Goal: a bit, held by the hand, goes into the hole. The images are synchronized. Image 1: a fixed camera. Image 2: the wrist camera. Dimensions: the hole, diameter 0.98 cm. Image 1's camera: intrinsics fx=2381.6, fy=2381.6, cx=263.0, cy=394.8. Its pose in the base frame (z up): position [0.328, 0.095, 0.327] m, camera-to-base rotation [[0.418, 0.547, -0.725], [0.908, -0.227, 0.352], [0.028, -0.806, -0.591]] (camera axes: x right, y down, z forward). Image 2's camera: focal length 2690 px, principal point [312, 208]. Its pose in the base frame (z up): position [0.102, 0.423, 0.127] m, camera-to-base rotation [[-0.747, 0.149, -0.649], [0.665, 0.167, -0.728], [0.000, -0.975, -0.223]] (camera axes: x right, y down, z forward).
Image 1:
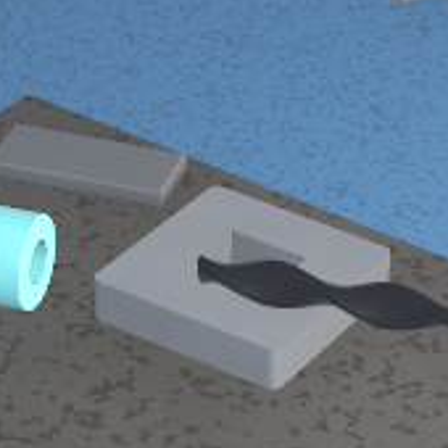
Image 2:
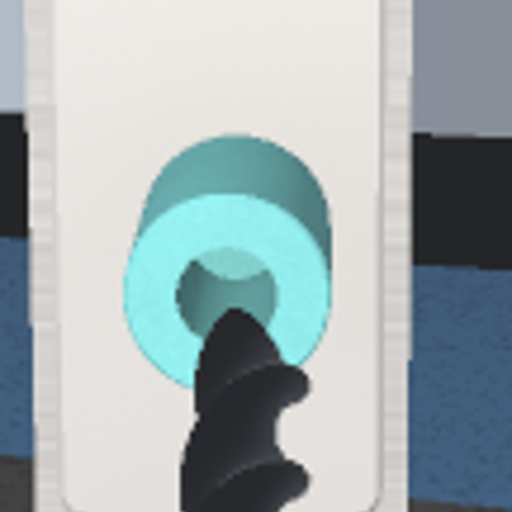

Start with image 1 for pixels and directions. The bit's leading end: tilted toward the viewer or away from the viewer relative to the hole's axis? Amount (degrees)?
0°
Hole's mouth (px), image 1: [38, 263]
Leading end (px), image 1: [201, 269]
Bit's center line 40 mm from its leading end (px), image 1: [394, 306]
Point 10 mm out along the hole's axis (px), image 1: [84, 272]
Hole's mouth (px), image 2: [226, 296]
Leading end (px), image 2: [254, 357]
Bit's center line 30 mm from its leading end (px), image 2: [245, 472]
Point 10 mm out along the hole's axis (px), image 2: [223, 324]
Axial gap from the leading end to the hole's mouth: 33.9 mm
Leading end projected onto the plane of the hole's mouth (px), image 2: [263, 258]
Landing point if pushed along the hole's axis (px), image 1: [44, 238]
